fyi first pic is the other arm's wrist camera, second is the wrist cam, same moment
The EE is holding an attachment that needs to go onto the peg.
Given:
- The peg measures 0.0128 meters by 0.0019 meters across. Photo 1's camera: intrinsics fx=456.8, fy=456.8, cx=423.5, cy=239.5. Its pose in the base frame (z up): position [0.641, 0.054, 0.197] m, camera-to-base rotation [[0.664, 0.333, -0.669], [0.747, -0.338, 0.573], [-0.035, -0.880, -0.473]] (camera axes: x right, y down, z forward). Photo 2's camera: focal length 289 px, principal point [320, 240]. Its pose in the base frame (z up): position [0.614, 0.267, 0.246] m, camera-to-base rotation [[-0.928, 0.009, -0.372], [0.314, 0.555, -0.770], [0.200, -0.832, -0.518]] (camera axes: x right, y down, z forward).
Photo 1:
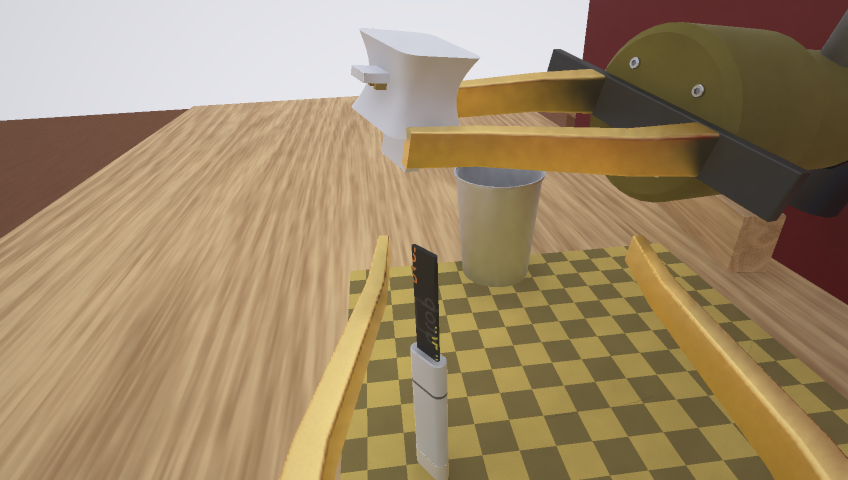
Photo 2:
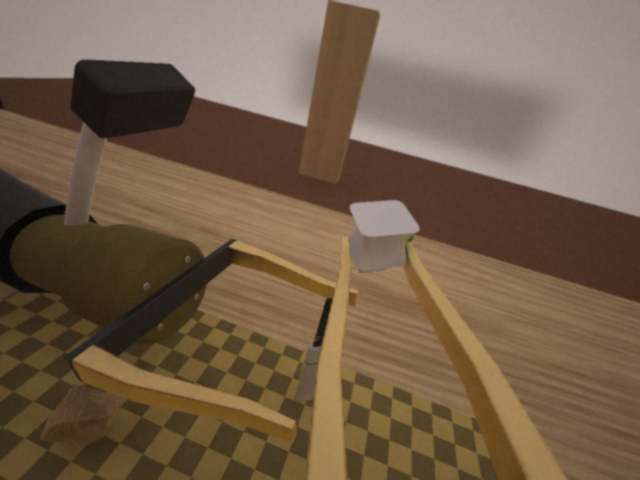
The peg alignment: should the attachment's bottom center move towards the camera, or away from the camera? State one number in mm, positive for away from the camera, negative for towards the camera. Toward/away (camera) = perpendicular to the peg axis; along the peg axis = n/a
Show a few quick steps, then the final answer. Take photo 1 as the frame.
Photo 1: bottom at [399, 161], peg at [424, 250]
Photo 2: bottom at [371, 268], peg at [335, 298]
Let g be the gap along the axis, d the offset away from photo 1's camera, and s the offset to the right in photo 1
s ≈ -7.0 mm
In photo 1 it looks 31.5 mm out along the axis: 0.87 g + 0.49 d + 0.01 s = 31.5
In photo 2 it looks 16.0 mm across the axis (right is positive): 0.99 d - 0.1 s = 16.0
Solving: g = 27.6 mm, d = 15.5 mm
So: -15.5
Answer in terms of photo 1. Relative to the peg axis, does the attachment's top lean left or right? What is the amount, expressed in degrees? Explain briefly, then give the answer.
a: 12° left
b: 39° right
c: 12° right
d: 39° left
Bottom at [399, 161]
30 mm back along its center line: [414, 75]
If it were straight, that would be at [394, 71]
The difference has a component of 19.8 px right
At about 3.14 px/mm, that's 19.8 / 3.14 = 6.3 mm
Its top leans asin(6.3 / 30) = 12° that way, so its bottom points left
So: c
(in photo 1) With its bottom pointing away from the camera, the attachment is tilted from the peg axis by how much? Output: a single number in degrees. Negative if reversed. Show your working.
If it were straight, the attachment would be seen about 72° from end-on
It's seen about 66° from end-on
Its top leans 72 - 66 = 6° towards the camera, so its bottom points away from the camera
So: 6
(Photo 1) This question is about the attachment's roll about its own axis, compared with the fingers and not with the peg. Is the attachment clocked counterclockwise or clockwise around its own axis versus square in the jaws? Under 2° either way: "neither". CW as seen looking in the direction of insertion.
Counterclockwise
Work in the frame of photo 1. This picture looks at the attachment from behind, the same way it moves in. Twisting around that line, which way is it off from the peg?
Clockwise.
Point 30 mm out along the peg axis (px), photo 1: [420, 169]
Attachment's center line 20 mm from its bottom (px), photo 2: [377, 244]
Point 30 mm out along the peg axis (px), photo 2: [346, 262]
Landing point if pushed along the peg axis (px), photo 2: [359, 301]
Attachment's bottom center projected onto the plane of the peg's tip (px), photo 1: [404, 231]
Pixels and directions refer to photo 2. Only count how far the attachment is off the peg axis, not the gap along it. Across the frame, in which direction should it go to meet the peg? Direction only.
left
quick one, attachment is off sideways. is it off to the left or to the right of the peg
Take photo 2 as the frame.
to the right
